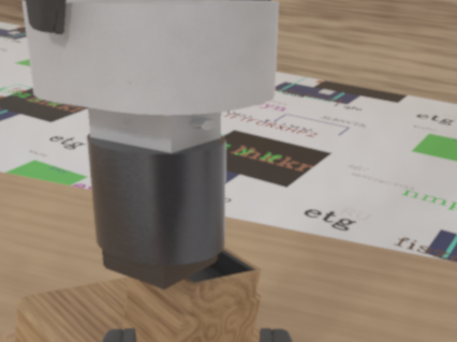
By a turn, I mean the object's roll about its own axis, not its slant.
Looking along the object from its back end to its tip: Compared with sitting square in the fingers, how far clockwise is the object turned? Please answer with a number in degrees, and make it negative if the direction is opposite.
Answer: -12

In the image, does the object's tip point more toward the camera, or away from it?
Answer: Away
